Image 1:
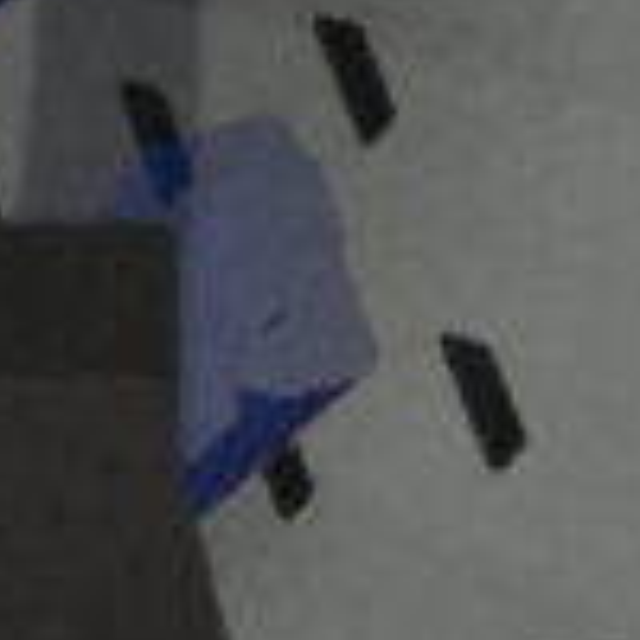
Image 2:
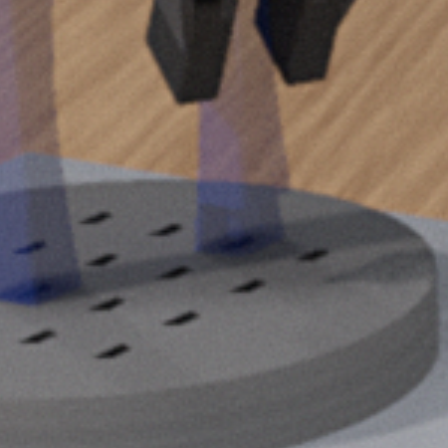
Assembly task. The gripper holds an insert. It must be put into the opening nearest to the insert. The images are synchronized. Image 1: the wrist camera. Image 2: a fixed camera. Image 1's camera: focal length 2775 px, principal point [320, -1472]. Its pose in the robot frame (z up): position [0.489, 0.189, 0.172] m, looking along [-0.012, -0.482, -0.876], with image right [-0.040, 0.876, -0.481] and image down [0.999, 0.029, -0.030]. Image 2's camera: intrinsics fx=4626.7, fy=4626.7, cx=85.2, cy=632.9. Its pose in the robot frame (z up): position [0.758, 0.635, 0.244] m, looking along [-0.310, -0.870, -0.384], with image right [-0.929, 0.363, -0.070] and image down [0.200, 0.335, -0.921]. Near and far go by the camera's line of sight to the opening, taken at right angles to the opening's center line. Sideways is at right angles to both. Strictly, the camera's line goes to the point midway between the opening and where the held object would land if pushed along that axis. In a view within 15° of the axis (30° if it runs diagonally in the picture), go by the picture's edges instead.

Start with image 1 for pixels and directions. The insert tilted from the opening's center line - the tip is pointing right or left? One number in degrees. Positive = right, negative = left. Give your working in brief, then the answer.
Tip at [314, 199]
10 mm back along its center line: [186, 331]
If it were straight, that would be at [185, 331]
The difference has a component of 0.8 px right
At about 29.36 px/mm, that's 0.8 / 29.36 = 0.0 mm
Its tail end leans asin(0.0 / 10) = 0° that way
Final answer: 0
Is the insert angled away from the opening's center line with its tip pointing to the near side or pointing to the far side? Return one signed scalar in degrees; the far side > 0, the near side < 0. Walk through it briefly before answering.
If it were straight, the insert would be seen about 40° from end-on
It's seen about 40° from end-on
Its tail end leans 40 - 40 = 0°
Final answer: 0
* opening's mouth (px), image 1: [357, 76]
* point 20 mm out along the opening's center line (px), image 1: [105, 322]
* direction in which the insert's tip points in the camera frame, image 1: [0.48, 0.03, 0.88]
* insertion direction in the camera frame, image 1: [0.48, 0.03, 0.88]
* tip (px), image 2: [246, 232]
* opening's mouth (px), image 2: [249, 287]
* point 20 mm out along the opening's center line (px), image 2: [240, 130]
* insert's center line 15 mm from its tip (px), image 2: [240, 113]
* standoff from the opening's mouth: 7.7 mm
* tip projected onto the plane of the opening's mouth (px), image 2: [250, 293]
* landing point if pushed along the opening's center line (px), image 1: [400, 110]
